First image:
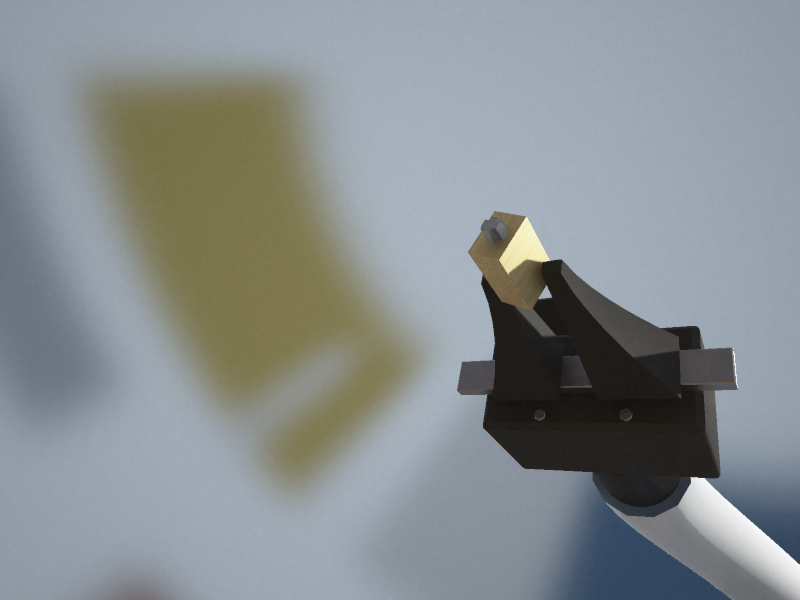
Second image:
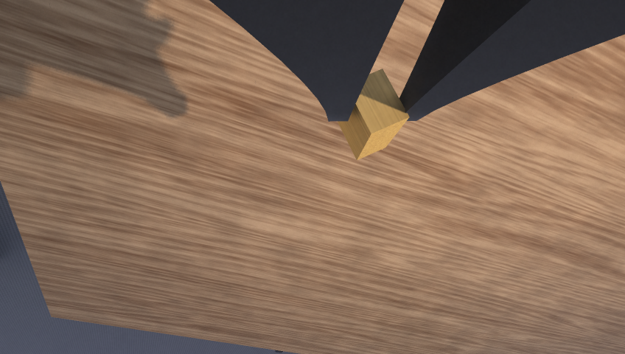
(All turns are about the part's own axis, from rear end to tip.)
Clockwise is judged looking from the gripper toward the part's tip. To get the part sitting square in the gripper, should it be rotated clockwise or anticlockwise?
clockwise
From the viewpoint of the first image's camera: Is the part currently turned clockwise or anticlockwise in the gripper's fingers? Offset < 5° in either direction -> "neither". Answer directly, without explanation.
clockwise
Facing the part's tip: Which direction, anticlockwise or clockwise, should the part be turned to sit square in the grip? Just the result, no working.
anticlockwise
